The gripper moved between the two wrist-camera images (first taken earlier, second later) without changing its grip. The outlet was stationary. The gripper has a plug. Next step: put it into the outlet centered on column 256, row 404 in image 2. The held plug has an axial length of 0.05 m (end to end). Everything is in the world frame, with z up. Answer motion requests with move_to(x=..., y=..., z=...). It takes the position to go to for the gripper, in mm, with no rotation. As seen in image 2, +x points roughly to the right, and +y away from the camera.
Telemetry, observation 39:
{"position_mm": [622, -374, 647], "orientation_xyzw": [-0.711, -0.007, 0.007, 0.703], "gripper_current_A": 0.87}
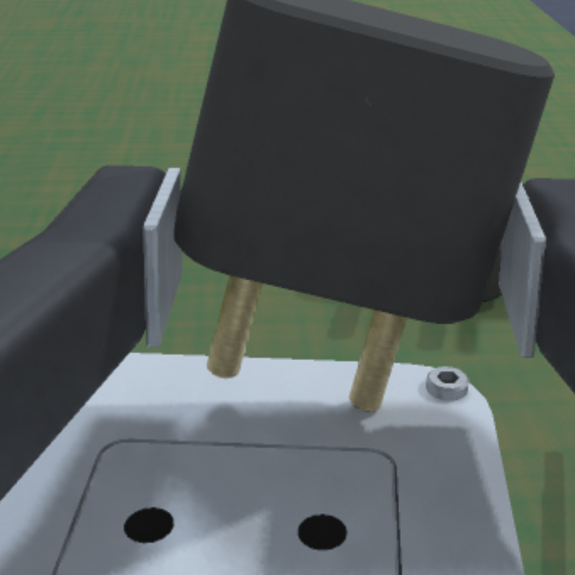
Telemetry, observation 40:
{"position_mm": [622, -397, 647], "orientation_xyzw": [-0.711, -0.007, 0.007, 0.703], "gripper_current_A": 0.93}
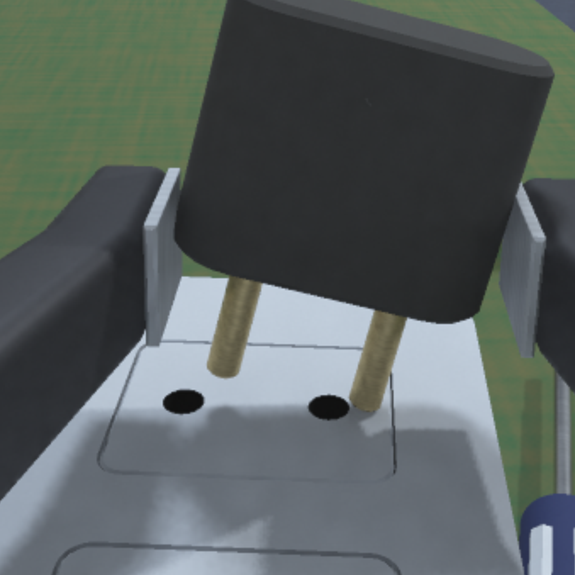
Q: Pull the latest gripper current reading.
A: 0.93 A
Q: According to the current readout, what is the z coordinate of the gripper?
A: 647
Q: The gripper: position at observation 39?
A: [622, -374, 647]
